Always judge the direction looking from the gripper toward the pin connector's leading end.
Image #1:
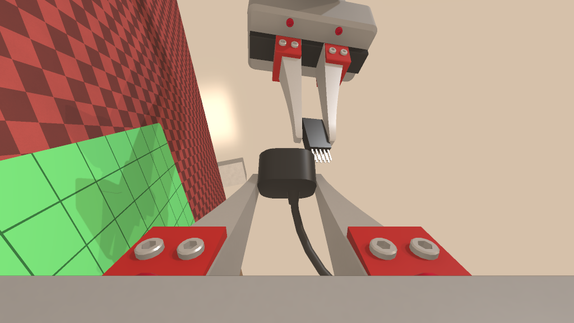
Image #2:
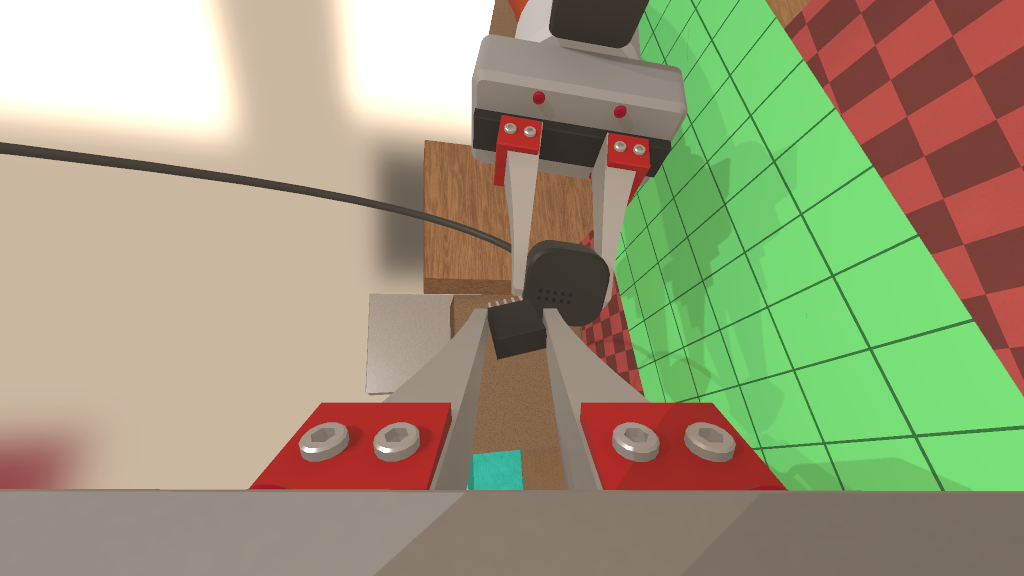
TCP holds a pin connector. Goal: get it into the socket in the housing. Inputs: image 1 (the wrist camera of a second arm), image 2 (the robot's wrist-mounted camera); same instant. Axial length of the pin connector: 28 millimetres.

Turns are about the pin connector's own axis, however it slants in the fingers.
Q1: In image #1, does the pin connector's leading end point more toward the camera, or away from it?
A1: Toward
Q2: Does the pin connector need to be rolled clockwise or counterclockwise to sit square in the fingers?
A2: Clockwise
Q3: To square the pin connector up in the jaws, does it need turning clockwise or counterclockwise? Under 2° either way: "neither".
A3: Clockwise
